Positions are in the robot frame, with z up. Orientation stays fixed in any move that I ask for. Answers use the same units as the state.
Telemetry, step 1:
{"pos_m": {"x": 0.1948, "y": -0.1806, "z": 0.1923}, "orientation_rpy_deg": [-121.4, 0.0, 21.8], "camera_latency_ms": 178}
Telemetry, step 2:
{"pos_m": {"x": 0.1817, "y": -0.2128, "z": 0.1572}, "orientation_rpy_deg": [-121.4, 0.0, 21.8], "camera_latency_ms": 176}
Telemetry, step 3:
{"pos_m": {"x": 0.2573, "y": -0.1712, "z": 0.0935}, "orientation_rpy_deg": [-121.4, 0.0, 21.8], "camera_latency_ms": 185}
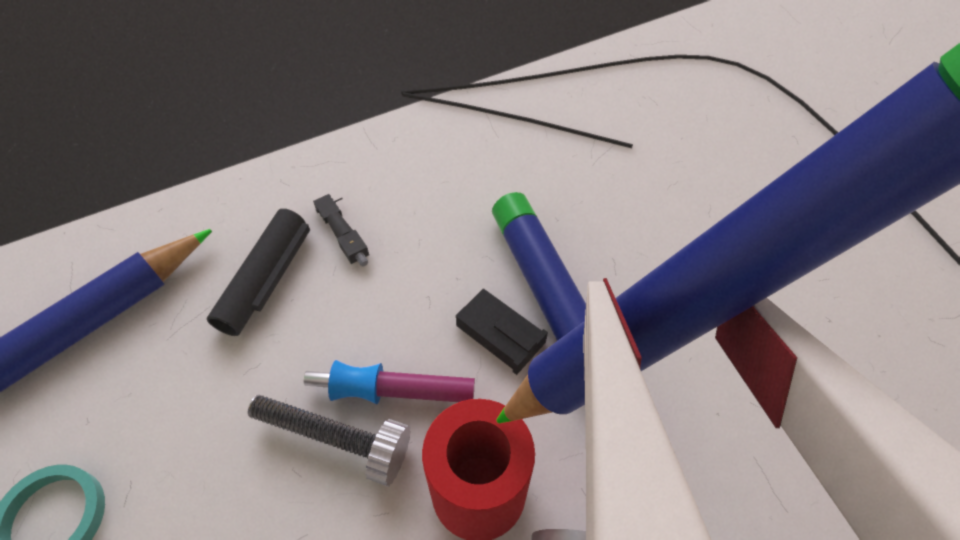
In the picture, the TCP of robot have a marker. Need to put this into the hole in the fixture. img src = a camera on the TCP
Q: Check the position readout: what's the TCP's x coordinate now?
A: 0.2573 m

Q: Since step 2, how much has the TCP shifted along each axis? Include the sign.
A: {"x": 0.0756, "y": 0.0416, "z": -0.0637}
